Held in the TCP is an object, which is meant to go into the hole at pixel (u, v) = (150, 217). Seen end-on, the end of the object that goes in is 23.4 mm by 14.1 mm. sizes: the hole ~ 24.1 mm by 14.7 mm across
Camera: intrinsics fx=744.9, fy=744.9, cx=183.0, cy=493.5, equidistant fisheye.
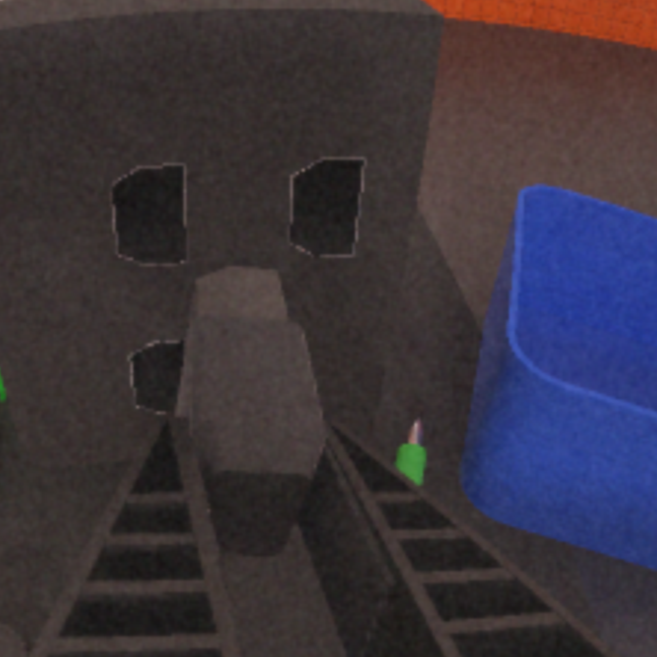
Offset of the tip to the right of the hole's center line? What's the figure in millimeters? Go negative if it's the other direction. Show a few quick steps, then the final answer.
Tip at (227, 317), hole at (150, 217)
Gap along the axis ≈ 28.7 mm
Pushed straight in, it lands at (211, 236)
Its miss has a component of 58.8 px to the right
Scale that way ≈ 4.74 px/mm
Offset = 58.8 / 4.74 = 12.4 mm
=> 12.4

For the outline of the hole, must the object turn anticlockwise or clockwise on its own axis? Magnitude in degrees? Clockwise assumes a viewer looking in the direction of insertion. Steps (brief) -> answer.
Across its tip, its midline runs from (189, 314) to (264, 320)
Matched to the hole, that would run from (189, 319) to (265, 316)
So it's rolled about 9° clockwise
=> 9° anticlockwise

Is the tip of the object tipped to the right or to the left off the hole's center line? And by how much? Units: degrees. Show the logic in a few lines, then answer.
Tip at (227, 317)
30 mm back along its center line: (242, 435)
If it were straight, that would be at (249, 435)
The difference has a component of 7.6 px to the left
At about 6.35 px/mm, that's 7.6 / 6.35 = 1.2 mm
Its back end leans asin(1.2 / 30) = 2° that way, so its tip points to the right
=> 2° right

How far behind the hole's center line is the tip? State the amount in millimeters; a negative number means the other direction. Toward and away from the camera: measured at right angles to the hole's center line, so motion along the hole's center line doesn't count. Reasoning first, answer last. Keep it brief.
Tip at (227, 317), hole at (150, 217)
Gap along the axis ≈ 28.7 mm
Pushed straight in, it lands at (211, 236)
Its miss has a component of 26.7 px away from the viewer
Scale that way ≈ 3.96 px/mm
Offset = 26.7 / 3.96 = 6.7 mm
=> 6.7

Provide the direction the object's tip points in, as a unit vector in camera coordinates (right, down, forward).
[-0.03, -0.78, 0.62]

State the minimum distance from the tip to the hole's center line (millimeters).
14.1
